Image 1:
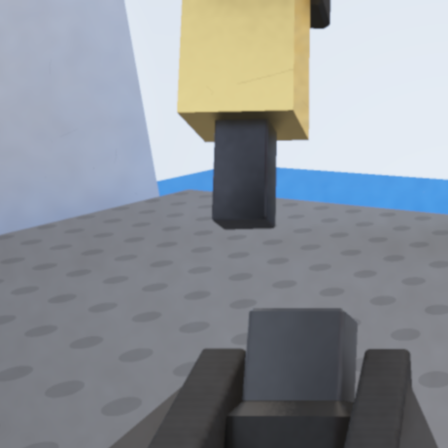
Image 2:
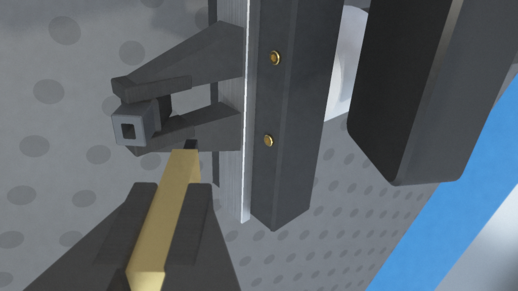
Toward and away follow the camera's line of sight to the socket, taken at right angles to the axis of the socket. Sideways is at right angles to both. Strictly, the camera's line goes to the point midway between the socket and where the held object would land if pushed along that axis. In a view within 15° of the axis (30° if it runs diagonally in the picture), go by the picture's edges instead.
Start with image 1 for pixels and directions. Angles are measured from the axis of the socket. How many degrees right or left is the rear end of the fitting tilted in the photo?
3° left.

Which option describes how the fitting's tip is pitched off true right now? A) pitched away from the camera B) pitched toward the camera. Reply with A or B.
A

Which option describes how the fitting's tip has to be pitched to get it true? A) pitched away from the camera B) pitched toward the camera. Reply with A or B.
B

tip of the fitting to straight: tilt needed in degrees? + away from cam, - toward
-2°

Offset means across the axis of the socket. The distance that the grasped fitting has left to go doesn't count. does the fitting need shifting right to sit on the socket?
yes

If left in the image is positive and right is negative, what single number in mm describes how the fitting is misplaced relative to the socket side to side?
+6.6 mm

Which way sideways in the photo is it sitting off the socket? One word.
left

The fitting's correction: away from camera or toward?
Away from the camera.
